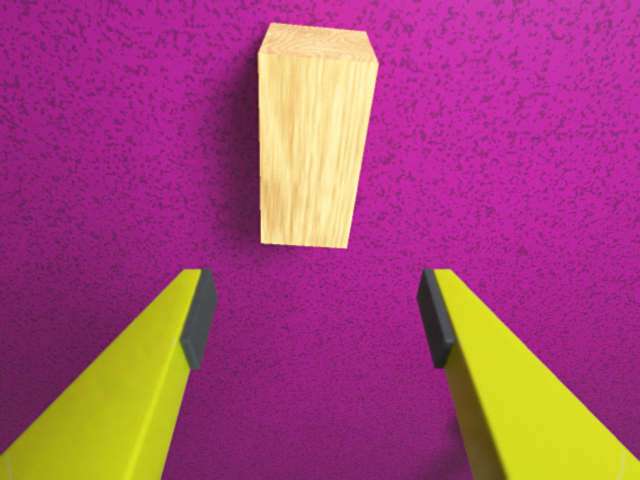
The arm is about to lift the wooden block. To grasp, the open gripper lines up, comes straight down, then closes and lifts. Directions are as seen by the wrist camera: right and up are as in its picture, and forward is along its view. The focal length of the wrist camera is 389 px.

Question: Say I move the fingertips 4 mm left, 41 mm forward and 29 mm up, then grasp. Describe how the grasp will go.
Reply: The fingers miss it, and close on air.

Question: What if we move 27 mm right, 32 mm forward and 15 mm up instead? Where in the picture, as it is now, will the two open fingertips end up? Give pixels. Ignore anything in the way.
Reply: [319, 226] and [473, 226]

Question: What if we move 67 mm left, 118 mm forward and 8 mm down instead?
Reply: [152, 274] and [245, 274]

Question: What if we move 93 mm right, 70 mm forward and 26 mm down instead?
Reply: [472, 324] and [592, 324]

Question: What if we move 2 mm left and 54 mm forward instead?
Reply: [246, 267] and [378, 267]

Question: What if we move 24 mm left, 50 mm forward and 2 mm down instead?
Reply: [186, 274] and [322, 274]

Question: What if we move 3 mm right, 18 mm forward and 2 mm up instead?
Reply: [239, 268] and [412, 268]
